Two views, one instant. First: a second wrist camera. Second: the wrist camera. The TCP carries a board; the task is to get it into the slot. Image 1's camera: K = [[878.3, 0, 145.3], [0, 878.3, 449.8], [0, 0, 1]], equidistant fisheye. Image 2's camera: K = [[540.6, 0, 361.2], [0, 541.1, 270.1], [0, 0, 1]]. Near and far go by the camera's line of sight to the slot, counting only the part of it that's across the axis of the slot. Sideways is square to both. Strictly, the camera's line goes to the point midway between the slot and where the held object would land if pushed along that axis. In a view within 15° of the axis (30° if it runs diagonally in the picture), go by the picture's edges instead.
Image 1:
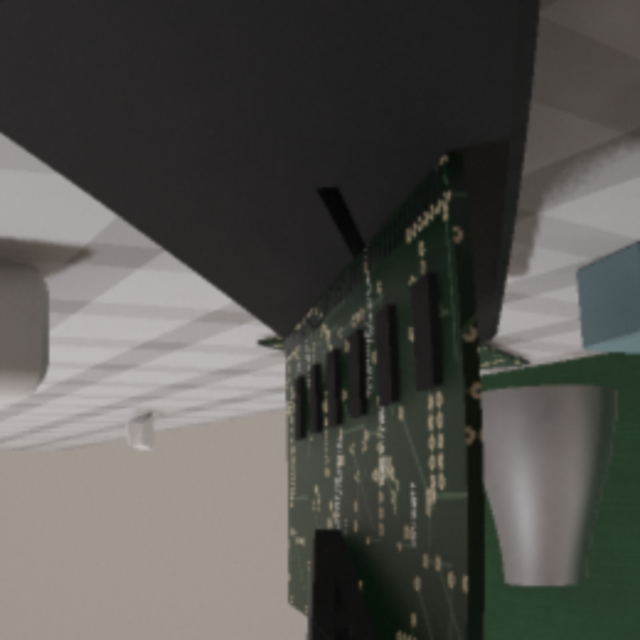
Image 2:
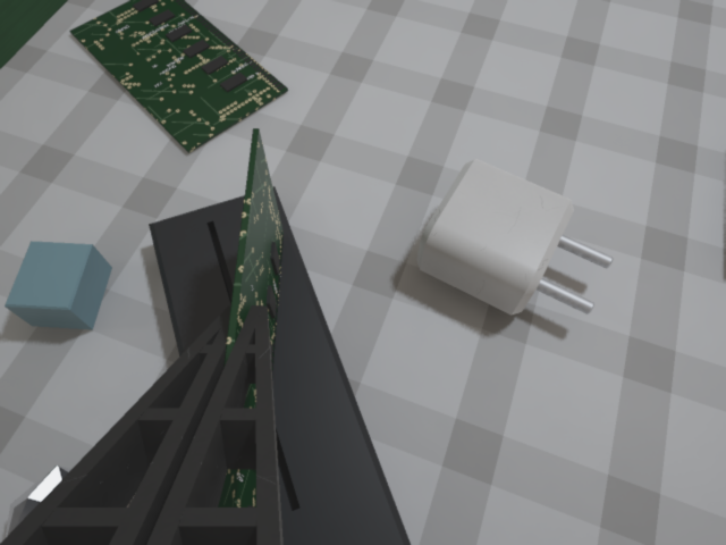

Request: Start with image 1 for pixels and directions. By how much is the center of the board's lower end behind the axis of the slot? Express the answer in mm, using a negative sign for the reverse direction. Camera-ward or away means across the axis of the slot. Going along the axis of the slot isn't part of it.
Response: -10.1

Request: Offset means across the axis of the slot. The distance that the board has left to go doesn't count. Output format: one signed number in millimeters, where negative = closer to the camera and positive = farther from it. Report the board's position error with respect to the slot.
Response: -10.1

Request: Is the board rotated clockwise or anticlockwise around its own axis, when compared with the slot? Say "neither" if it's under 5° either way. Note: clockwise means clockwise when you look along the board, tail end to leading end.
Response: Clockwise

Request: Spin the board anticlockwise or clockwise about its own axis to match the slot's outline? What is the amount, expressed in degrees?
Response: Anticlockwise, 21°

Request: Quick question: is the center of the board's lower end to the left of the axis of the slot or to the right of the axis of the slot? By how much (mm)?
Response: Left, 5.3 mm

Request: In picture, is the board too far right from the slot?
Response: No
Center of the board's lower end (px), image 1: [341, 279]
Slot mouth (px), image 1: [378, 289]
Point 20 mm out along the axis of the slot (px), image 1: [383, 420]
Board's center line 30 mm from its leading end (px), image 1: [349, 492]
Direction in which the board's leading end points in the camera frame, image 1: [-0.01, -1.00, 0.06]
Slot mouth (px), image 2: [247, 347]
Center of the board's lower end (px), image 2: [270, 373]
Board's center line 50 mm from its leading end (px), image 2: [236, 304]
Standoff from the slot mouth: 0.6 mm
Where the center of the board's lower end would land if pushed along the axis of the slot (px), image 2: [270, 374]
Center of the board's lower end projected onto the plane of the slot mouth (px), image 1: [341, 275]
